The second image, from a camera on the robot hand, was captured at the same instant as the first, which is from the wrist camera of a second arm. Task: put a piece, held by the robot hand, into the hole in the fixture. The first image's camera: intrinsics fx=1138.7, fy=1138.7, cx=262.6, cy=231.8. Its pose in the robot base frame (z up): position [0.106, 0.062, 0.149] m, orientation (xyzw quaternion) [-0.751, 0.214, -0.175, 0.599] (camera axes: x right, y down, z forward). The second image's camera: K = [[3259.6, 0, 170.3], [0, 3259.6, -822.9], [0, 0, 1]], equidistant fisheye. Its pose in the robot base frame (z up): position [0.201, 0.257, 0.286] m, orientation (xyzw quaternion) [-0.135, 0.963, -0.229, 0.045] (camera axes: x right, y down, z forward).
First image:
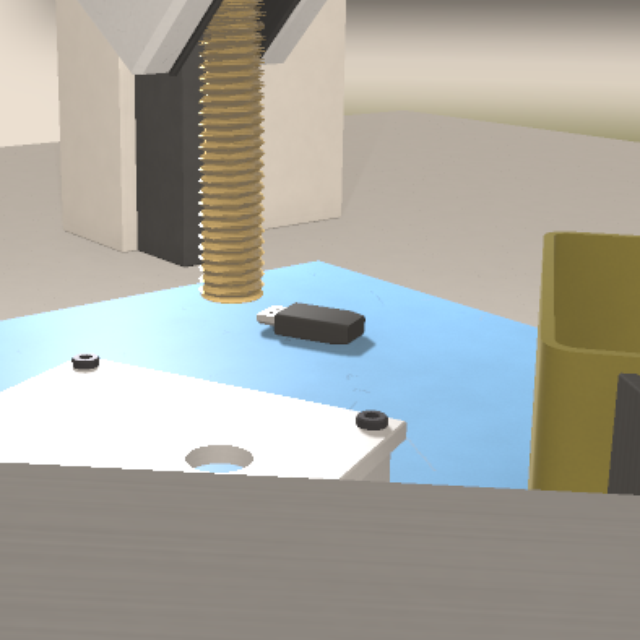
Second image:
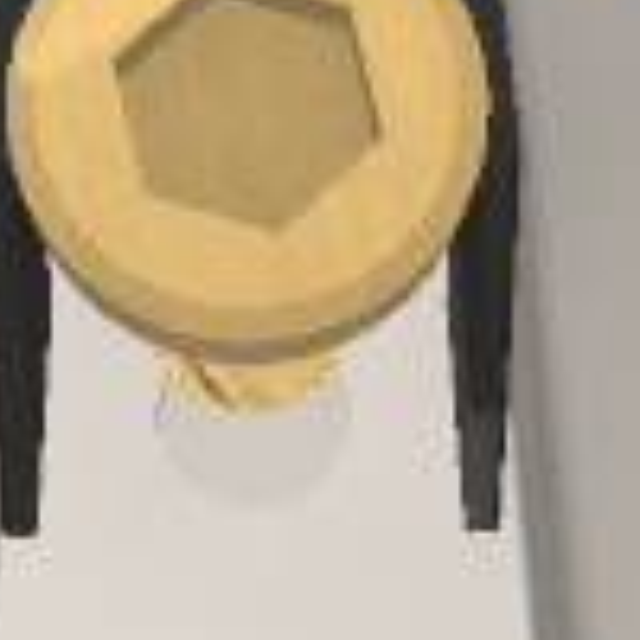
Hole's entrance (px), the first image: (219,458)
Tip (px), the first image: (231,295)
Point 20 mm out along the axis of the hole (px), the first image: (219,358)
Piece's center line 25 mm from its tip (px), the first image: (232,160)
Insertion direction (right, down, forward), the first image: [-0.01, 0.98, 0.22]
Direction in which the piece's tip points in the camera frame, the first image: [-0.01, 0.98, 0.22]
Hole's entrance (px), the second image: (253,416)
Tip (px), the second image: (249,317)
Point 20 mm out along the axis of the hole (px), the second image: (253,388)
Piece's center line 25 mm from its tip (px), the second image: (248,260)
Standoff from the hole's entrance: 32.7 mm
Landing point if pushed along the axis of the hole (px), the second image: (249,374)
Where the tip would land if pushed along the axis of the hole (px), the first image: (231,462)
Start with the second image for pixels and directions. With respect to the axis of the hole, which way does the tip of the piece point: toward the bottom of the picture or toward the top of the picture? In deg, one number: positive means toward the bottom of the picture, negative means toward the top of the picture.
0
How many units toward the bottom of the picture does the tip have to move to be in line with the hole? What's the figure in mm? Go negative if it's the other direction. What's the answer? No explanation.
3.0
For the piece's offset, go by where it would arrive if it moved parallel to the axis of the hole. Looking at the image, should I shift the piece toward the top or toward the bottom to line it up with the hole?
Shift it toward the bottom of the image.
